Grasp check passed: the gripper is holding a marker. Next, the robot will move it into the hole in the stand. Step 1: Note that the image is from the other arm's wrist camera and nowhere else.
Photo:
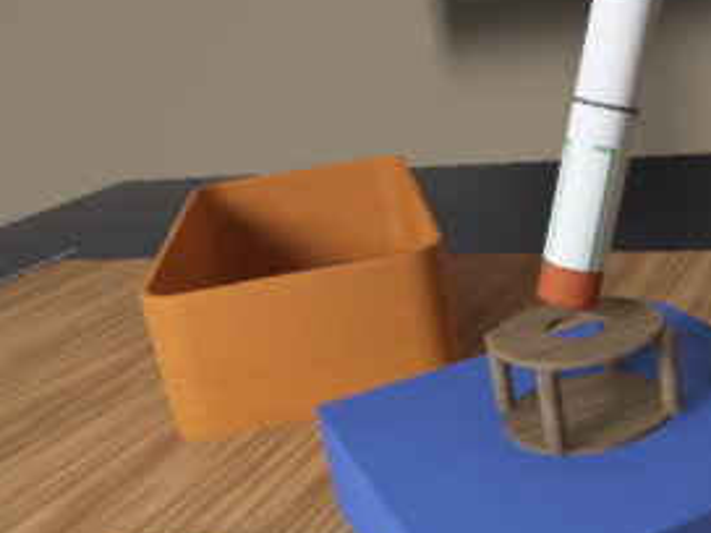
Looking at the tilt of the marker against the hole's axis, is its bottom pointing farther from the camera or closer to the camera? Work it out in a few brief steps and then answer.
If it were straight, the marker would be seen about 70° from end-on
It's seen about 76° from end-on
Its upper end leans 76 - 70 = 6° farther from the camera, so its bottom points closer to the camera
=> closer

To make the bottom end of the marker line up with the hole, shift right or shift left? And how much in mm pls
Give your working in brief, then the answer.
Bottom at [566, 302], hole at [577, 325]
Gap along the axis ≈ 7.1 mm
Pushed straight in, it lands at [570, 329]
Its miss has a component of 7.5 px left
Scale that way ≈ 4.07 px/mm
Offset = 7.5 / 4.07 = 1.8 mm
=> 1.8 mm right

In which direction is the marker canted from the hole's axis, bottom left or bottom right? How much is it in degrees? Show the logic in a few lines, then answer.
Bottom at [566, 302]
50 mm back along its center line: [608, 95]
If it were straight, that would be at [540, 95]
The difference has a component of 68.4 px right
At about 4.4 px/mm, that's 68.4 / 4.4 = 15.5 mm
Its upper end leans asin(15.5 / 50) = 18° that way, so its bottom points left
=> 18° left

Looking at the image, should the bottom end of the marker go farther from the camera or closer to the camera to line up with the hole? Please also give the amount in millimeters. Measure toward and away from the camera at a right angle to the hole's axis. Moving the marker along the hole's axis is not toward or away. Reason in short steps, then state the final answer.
Bottom at [566, 302], hole at [577, 325]
Gap along the axis ≈ 7.1 mm
Pushed straight in, it lands at [570, 329]
Its miss has a component of 3.0 px closer to the camera
Scale that way ≈ 1.5 px/mm
Offset = 3.0 / 1.5 = 2.0 mm
=> 2.0 mm farther

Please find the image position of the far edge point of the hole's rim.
[575, 314]

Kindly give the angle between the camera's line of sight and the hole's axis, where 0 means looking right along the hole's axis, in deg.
68

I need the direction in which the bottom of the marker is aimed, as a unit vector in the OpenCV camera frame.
[-0.19, 0.95, 0.25]
